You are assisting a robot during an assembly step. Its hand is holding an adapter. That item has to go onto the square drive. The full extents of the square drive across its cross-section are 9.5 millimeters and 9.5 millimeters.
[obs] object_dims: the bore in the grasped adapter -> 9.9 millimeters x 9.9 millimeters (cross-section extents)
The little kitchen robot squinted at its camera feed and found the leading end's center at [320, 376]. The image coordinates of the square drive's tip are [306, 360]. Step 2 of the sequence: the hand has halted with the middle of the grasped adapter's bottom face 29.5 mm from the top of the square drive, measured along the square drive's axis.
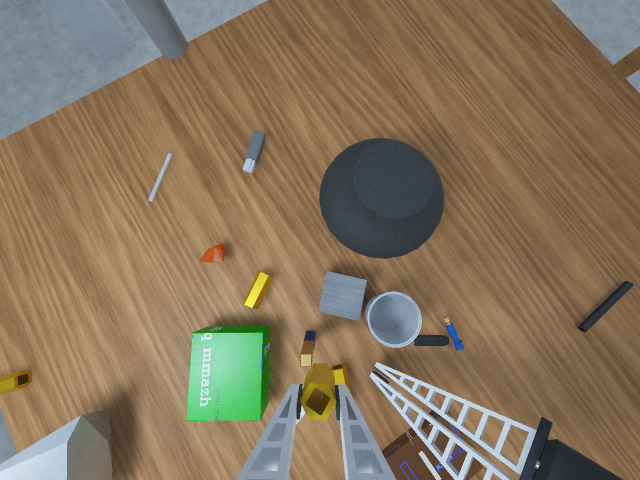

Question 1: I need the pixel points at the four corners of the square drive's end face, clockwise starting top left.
[301, 355], [311, 355], [310, 366], [300, 365]

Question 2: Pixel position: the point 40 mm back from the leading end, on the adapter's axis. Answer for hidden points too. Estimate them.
[318, 401]

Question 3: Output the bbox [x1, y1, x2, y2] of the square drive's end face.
[300, 355, 311, 366]

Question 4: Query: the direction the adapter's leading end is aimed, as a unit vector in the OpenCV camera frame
[0.03, 0.21, 0.98]

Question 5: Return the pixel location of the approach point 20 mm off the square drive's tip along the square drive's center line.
[304, 369]

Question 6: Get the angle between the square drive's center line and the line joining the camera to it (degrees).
17 deg

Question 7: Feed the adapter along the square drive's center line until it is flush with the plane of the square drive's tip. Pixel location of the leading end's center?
[320, 362]

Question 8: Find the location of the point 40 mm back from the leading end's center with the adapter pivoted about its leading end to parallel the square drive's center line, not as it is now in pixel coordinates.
[319, 405]

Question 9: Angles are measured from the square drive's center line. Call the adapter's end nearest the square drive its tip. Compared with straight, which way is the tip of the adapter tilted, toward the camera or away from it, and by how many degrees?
Away from the camera, 3°

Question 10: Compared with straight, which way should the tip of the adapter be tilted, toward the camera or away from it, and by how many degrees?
Toward the camera, 3°

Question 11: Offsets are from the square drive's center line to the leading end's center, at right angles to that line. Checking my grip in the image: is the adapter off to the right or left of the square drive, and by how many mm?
Right, 12 mm

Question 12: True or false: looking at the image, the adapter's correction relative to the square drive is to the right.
False

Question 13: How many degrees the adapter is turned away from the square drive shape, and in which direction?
31° clockwise

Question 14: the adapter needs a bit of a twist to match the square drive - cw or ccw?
ccw
